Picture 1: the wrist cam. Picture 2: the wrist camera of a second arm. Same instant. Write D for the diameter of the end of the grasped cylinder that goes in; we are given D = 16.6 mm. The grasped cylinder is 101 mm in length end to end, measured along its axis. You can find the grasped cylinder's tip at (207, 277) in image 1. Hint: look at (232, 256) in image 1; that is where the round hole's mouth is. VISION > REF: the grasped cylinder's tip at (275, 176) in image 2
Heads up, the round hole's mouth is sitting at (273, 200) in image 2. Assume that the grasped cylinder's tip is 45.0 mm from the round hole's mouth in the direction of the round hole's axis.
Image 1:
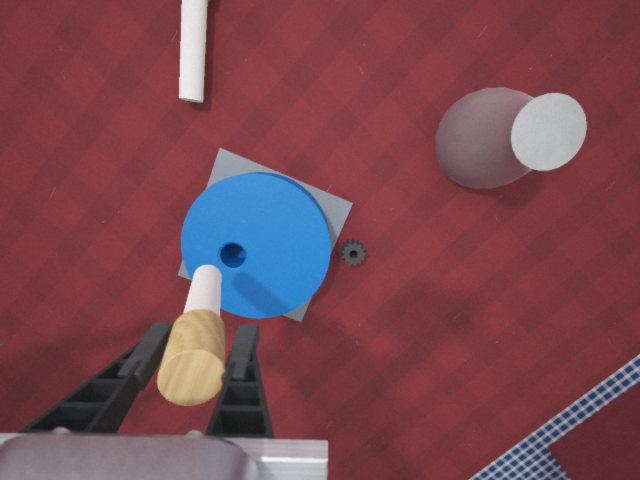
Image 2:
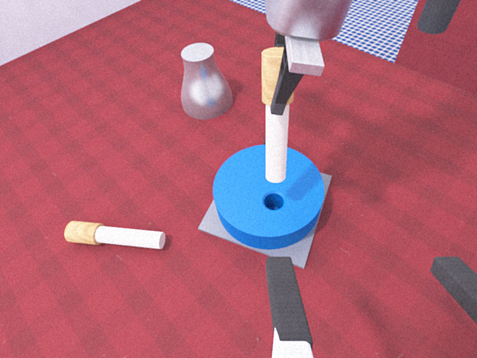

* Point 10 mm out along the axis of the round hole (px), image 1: (228, 260)
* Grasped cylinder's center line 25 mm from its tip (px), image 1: (205, 292)
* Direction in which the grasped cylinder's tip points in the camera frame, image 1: [-0.26, -0.24, 0.94]
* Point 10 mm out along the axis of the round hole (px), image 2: (274, 195)
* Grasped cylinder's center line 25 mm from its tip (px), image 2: (276, 151)
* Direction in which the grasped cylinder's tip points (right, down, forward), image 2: [0.06, 0.78, 0.62]
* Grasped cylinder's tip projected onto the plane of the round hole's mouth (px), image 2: (274, 203)
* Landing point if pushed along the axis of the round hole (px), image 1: (227, 257)

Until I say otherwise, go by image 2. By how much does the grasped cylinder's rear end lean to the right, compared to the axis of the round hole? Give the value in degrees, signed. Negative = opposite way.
-1

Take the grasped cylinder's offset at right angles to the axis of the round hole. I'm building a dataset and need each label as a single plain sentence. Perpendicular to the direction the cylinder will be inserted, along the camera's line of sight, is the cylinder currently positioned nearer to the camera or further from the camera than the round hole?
It is positioned nearer to the camera.

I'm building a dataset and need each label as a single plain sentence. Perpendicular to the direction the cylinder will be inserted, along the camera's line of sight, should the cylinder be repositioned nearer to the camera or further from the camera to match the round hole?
It should be repositioned further from the camera.

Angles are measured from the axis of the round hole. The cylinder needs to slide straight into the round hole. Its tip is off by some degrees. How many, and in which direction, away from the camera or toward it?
16 degrees, toward the camera.

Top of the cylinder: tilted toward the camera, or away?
Away
